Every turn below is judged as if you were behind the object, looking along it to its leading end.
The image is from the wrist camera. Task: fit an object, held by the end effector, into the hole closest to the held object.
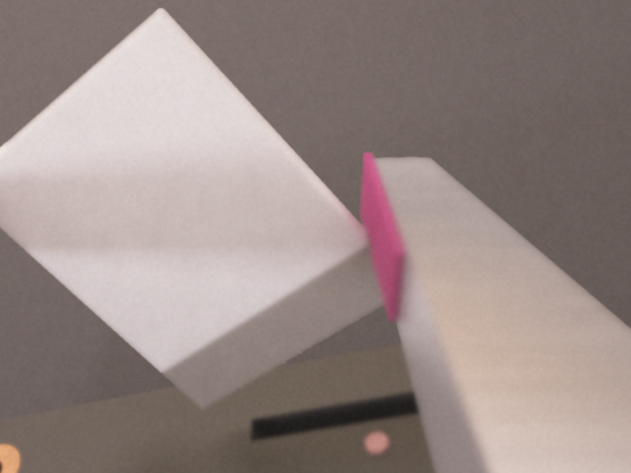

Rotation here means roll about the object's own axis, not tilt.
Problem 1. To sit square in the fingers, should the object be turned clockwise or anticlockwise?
Anticlockwise

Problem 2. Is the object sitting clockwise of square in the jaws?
Yes
